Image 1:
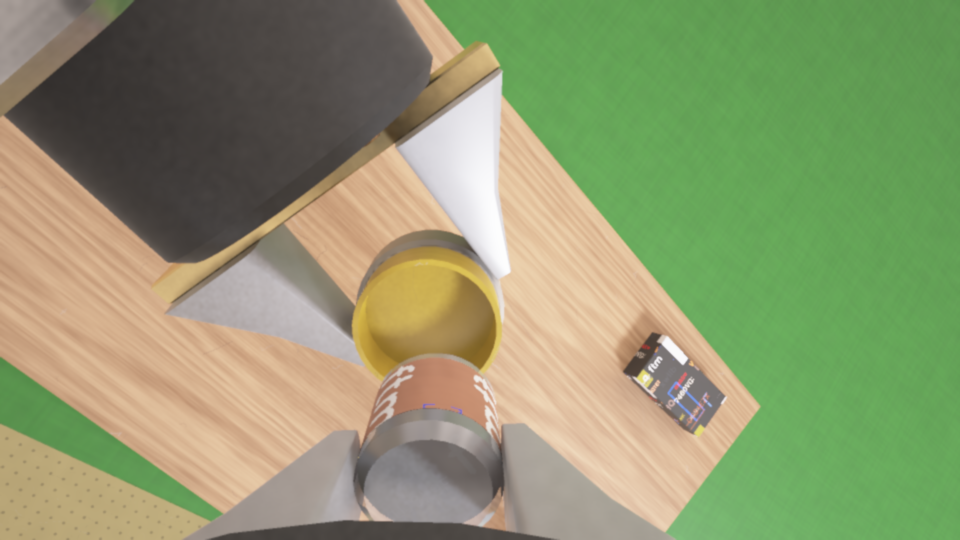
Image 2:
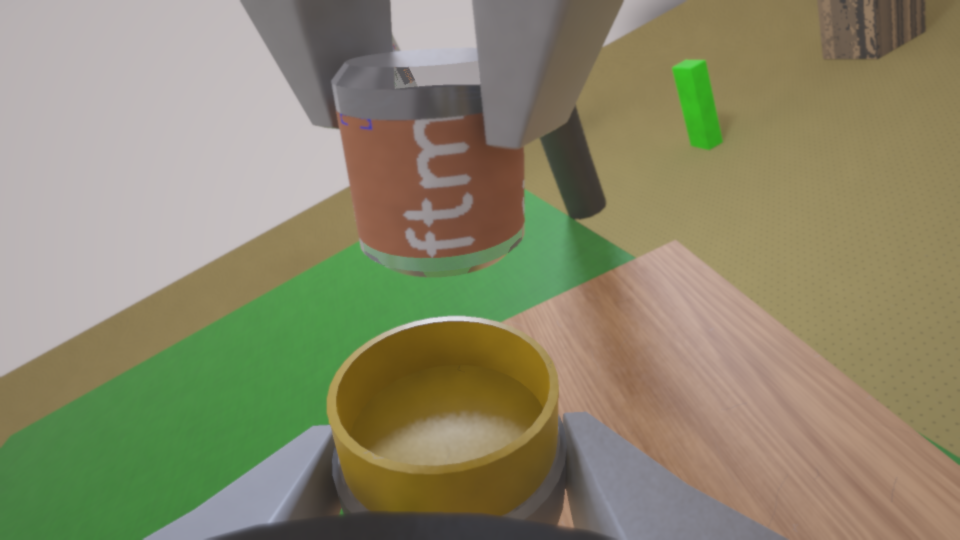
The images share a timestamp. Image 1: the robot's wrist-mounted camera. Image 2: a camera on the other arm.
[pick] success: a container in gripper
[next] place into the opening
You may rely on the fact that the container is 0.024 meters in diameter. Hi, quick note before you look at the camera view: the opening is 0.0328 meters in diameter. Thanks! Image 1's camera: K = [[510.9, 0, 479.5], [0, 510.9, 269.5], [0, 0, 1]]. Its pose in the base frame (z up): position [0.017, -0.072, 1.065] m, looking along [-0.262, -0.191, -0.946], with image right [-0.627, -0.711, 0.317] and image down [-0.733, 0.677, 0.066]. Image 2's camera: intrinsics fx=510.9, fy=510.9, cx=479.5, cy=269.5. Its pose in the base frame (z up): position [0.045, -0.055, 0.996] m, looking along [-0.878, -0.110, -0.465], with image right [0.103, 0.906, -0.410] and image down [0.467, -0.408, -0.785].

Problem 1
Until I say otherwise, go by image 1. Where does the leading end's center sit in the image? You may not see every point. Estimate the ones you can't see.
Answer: (436, 401)
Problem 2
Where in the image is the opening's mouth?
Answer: (427, 331)
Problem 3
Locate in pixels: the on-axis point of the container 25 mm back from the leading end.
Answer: (428, 489)
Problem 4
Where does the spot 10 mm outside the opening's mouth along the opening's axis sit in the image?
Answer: (424, 350)
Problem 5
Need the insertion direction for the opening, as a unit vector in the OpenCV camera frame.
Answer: [-0.04, -0.31, 0.95]
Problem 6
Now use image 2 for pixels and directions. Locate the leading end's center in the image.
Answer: (443, 244)
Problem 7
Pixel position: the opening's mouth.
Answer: (443, 379)
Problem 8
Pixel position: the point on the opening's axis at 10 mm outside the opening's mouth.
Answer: (437, 326)
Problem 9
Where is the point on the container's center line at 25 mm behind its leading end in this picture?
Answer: (427, 65)
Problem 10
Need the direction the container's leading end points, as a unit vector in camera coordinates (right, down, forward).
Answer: [0.05, 0.88, 0.48]
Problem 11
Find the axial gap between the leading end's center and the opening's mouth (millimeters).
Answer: 19.8 mm
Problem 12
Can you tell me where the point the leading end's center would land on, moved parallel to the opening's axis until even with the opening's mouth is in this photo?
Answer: (454, 351)
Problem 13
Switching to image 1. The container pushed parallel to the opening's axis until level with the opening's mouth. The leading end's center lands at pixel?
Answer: (440, 356)
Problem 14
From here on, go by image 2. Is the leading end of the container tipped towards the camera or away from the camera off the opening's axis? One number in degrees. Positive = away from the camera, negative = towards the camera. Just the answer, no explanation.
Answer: 0
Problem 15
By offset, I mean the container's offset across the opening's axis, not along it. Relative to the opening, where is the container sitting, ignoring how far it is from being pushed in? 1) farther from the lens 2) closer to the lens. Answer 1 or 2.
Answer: 1
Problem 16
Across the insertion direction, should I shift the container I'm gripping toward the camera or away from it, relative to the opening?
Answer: I should shift it toward the camera.
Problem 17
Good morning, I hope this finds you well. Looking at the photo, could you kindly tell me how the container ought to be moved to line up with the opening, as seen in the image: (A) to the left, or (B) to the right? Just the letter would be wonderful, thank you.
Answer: A
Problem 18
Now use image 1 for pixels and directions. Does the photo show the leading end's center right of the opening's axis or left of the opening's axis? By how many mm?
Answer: Right, 3.6 mm
